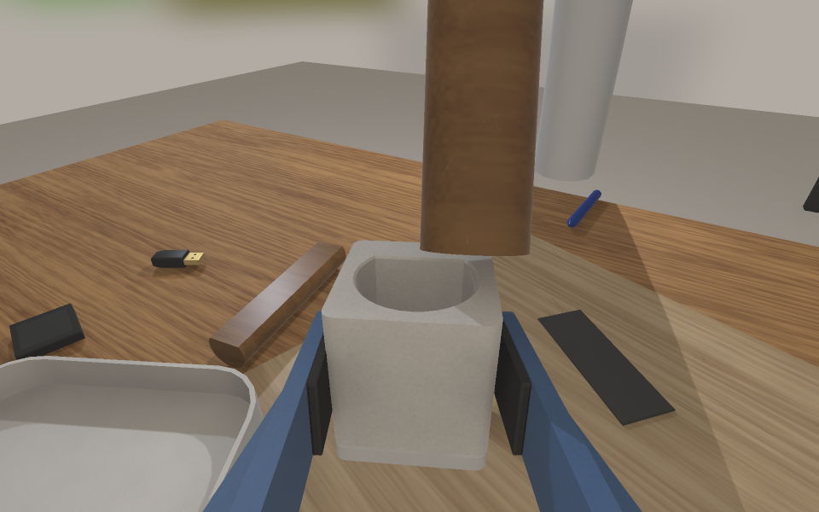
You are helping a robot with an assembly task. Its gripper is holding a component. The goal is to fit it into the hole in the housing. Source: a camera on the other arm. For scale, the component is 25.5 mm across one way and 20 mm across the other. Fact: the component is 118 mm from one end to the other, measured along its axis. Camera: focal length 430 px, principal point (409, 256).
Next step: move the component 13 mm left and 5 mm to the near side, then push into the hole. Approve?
No. Swing the component's back end 22° to the near side, pivoting on its tip. Turn it 12° clockwise, as seen from its back end. Then make that move, and guide it straight in.
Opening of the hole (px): (416, 275)
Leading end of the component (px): (473, 250)
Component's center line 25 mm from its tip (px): (478, 143)
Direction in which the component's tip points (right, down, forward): [-0.03, 1.00, 0.09]
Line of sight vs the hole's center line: 60°
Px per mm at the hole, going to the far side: 2.1
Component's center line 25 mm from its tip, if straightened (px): (482, 144)
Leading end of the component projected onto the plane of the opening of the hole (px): (472, 268)
